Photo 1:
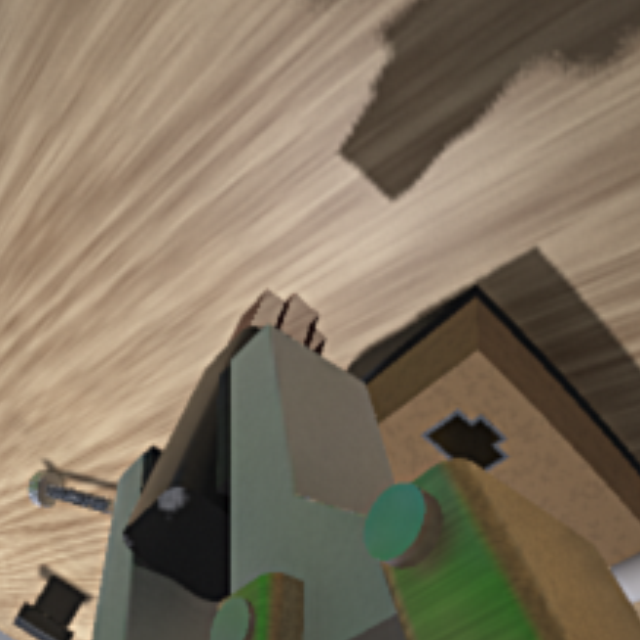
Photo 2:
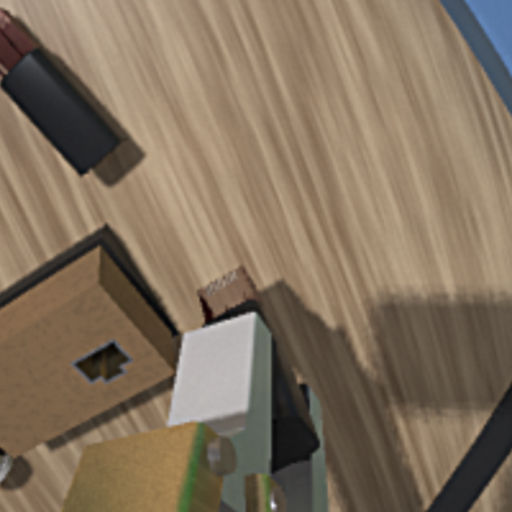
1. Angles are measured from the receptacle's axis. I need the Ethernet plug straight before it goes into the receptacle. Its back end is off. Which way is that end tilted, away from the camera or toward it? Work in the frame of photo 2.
Away from the camera.

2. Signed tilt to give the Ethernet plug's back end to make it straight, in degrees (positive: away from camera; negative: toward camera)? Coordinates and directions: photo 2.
-2.9°

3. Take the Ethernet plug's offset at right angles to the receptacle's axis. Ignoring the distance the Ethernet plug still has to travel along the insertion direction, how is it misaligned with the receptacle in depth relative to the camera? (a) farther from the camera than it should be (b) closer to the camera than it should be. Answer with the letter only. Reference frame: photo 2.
b

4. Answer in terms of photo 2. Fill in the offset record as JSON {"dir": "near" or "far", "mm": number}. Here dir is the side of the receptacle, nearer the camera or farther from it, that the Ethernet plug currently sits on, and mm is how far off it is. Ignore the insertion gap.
{"dir": "near", "mm": 21}

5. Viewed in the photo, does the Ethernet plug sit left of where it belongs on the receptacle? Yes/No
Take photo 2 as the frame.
No

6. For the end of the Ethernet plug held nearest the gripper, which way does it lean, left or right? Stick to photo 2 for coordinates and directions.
right

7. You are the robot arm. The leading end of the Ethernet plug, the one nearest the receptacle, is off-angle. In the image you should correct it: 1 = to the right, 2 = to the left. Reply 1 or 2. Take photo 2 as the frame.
1

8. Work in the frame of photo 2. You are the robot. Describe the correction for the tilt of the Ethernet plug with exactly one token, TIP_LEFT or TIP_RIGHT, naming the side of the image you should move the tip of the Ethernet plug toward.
TIP_RIGHT
